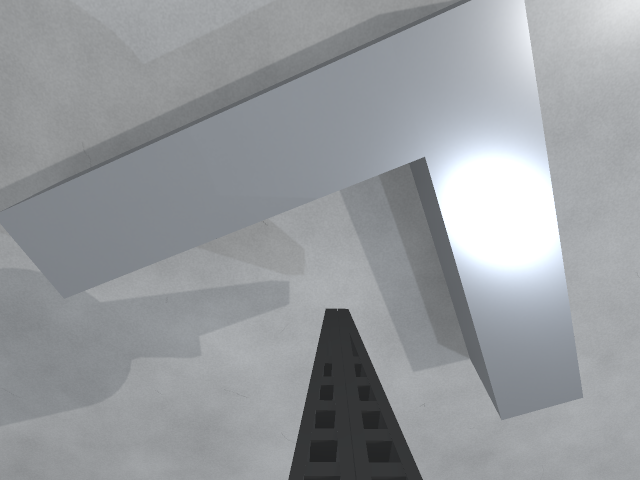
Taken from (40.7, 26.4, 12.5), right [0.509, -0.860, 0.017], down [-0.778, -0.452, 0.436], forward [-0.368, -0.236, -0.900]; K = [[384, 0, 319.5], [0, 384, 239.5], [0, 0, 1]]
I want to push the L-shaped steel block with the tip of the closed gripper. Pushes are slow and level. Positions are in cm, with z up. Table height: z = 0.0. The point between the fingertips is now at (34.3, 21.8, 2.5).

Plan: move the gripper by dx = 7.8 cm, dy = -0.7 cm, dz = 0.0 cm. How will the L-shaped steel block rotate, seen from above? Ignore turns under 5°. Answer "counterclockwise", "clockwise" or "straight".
counterclockwise

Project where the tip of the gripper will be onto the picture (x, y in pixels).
(520, 118)

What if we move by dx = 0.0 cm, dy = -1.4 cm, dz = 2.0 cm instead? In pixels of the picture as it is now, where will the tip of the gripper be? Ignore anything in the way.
(383, 386)
